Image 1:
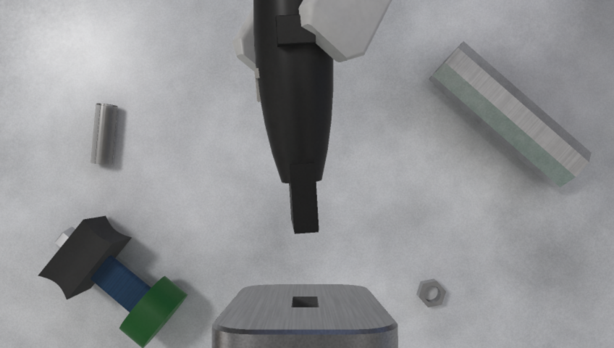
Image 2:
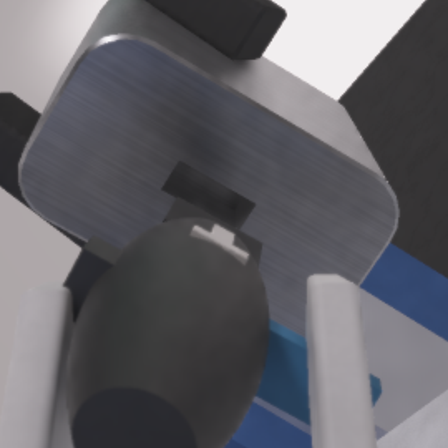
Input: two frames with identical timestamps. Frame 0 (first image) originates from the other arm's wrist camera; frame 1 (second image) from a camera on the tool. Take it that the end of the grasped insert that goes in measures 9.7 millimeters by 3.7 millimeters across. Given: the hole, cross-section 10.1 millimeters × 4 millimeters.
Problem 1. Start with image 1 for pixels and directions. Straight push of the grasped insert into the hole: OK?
No. Swing the grasped insert's rear end 3° to the right and 10° away from the viewer, pivoting on its tip. Twist it 3° clockwise, as seen from its rear end. Then guide it straight in.
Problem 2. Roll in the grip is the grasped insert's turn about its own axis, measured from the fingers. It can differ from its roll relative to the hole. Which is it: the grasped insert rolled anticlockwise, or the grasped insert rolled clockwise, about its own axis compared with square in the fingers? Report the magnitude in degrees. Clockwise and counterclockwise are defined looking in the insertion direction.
clockwise, 30°
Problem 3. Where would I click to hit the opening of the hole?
(305, 301)
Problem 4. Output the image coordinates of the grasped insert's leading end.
(304, 227)
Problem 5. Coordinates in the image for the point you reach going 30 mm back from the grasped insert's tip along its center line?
(292, 31)
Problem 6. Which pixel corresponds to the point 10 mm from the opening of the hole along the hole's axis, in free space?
(304, 236)
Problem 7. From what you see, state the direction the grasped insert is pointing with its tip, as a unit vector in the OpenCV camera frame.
[0.06, 0.99, 0.08]
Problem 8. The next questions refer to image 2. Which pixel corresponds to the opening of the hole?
(208, 196)
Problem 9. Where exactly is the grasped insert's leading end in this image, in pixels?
(211, 234)
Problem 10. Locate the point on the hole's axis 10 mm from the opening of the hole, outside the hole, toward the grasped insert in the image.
(211, 229)
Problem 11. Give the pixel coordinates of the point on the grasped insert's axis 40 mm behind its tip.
(155, 386)
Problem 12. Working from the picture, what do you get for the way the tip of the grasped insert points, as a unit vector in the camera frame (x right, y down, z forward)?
[0.06, -0.11, 0.99]
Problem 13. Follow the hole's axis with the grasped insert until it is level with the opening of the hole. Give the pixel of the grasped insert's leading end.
(209, 196)
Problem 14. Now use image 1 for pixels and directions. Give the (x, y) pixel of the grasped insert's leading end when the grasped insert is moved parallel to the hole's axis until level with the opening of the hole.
(304, 301)
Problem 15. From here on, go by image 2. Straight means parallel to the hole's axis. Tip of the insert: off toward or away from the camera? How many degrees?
Away, 8°
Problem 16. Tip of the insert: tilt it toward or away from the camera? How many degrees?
Toward, 8°
